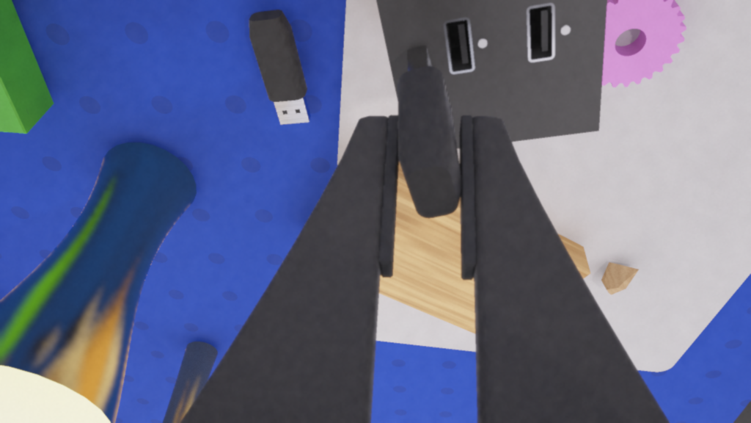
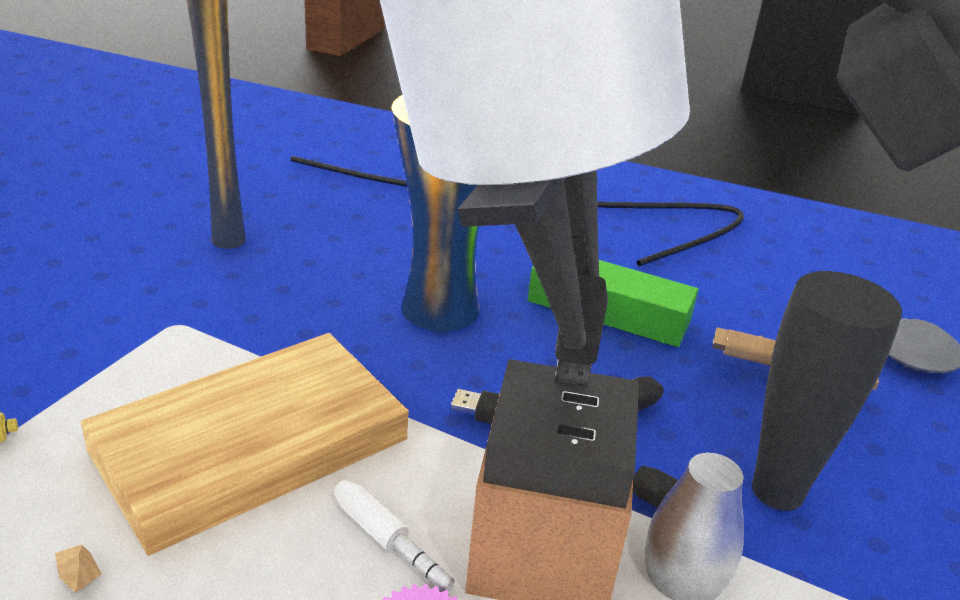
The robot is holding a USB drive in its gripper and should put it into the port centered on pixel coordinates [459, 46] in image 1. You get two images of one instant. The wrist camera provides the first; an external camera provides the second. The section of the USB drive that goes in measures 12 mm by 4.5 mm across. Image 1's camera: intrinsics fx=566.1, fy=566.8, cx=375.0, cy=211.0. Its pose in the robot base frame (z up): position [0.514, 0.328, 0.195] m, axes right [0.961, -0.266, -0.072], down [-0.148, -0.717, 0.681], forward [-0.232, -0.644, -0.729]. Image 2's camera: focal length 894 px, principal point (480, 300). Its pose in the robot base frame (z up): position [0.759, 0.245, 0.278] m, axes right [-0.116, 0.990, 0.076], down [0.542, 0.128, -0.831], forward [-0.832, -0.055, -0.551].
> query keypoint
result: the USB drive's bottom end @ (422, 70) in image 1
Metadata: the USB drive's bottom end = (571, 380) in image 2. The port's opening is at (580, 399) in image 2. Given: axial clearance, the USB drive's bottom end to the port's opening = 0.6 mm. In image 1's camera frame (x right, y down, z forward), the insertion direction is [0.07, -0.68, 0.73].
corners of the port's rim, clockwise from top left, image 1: (445, 23), (467, 19), (472, 69), (452, 72)
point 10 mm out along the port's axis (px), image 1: (461, 68)
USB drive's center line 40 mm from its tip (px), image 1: (431, 177)
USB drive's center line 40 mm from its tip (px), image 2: (586, 292)
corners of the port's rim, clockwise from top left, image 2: (563, 392), (597, 397), (596, 406), (562, 400)
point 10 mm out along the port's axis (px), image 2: (584, 377)
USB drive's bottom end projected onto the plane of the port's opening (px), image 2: (571, 381)
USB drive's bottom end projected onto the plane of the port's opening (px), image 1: (422, 68)
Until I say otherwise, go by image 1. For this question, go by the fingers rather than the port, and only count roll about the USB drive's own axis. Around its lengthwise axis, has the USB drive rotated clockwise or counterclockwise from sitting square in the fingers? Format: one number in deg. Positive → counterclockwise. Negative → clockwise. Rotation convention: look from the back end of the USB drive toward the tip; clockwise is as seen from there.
15
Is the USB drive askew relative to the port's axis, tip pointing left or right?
left
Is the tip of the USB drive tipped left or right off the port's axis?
left
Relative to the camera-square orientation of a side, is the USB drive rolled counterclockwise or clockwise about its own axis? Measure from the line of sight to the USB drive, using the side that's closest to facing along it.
counterclockwise
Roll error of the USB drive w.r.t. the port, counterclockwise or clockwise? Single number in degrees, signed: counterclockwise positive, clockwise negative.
5
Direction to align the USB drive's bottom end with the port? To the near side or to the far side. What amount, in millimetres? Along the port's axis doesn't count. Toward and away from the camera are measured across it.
near side, 5.0 mm
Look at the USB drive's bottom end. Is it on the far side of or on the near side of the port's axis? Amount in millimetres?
far side, 5.0 mm
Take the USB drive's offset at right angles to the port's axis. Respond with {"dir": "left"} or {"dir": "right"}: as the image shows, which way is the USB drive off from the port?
{"dir": "left"}
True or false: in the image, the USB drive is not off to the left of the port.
False
